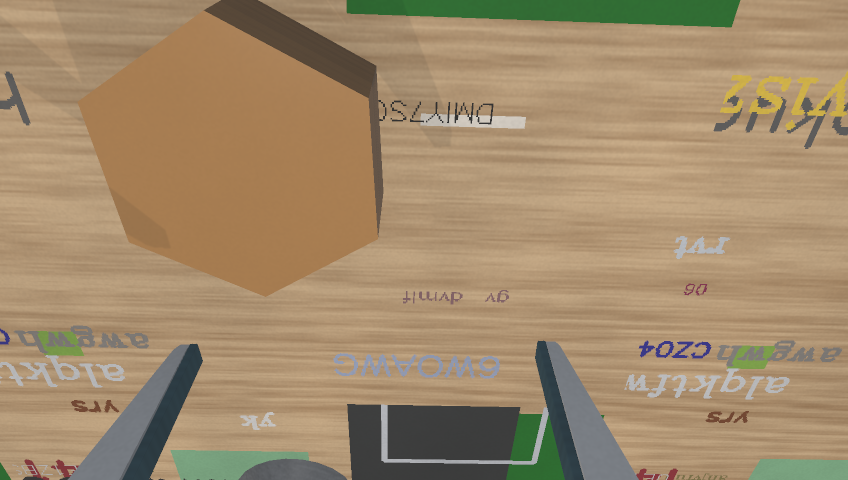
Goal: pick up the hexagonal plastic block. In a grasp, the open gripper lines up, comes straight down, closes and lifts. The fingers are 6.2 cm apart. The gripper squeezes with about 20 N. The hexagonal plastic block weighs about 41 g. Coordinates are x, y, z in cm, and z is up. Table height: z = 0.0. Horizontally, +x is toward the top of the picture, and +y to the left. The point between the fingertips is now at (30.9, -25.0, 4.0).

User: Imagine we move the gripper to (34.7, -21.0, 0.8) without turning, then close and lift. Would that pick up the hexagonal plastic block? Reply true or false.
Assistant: false

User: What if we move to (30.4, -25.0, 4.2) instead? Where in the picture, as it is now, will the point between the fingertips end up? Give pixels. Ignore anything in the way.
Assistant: (369, 377)

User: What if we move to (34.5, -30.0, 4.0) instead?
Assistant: (694, 171)
